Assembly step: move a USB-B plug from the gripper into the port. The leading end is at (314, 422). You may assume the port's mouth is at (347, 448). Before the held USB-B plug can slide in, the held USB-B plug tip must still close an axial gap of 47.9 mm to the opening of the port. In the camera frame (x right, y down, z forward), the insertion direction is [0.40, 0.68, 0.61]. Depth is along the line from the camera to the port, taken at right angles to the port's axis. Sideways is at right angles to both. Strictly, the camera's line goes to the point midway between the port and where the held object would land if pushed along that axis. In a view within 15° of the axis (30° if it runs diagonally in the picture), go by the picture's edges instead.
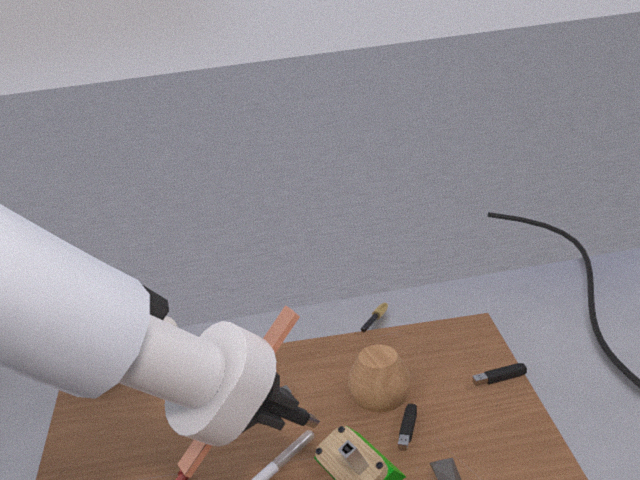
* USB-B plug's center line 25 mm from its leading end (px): (292, 413)
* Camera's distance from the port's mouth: 61.8 cm
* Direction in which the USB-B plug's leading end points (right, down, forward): [0.63, 0.42, 0.66]
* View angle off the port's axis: 39°
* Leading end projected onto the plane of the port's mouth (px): (340, 455)

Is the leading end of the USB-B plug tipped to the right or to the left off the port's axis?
Right

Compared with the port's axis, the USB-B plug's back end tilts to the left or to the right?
Left

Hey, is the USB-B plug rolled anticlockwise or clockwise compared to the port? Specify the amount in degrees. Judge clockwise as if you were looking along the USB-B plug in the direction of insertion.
Can't tell exactly from this view: probably between 20° clockwise and 9° anticlockwise. A closer look or another angle would help.

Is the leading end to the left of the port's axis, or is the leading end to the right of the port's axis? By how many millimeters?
7.5 mm left

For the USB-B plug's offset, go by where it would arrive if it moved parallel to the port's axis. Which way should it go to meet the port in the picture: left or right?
Right

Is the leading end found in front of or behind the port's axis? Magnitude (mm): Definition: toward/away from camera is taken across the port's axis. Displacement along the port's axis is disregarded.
1.0 mm in front

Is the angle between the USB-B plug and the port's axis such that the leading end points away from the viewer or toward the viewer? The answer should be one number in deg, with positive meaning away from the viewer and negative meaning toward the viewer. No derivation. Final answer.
+3
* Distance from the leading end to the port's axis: 7.5 mm
